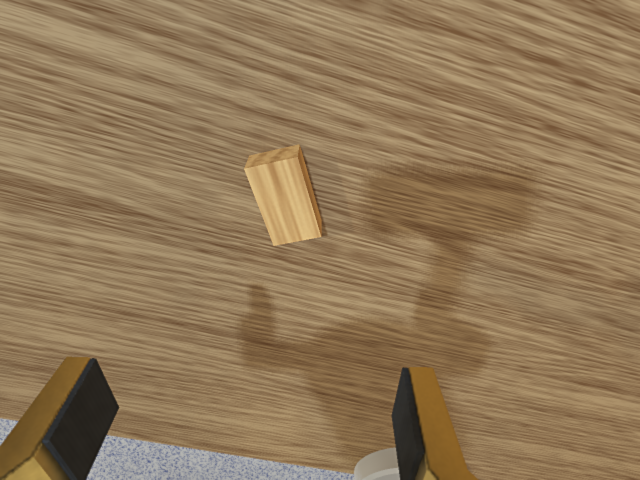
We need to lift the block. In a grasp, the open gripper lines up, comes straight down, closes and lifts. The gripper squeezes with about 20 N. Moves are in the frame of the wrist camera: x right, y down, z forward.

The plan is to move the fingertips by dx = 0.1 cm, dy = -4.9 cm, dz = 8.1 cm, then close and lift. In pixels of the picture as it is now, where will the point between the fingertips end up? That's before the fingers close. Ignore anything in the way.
(283, 219)

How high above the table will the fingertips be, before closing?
2.3 cm

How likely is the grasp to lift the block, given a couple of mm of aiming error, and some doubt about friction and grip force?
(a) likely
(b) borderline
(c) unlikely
c

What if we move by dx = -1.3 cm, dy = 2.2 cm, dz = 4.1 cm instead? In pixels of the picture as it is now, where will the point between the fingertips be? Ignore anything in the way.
(236, 406)

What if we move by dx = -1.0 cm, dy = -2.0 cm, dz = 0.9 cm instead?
(222, 308)

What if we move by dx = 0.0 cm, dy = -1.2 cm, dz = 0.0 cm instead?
(252, 341)

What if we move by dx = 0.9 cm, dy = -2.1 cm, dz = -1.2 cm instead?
(281, 320)

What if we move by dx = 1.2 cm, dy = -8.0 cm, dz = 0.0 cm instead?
(297, 89)

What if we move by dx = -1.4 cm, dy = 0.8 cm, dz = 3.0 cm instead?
(224, 378)
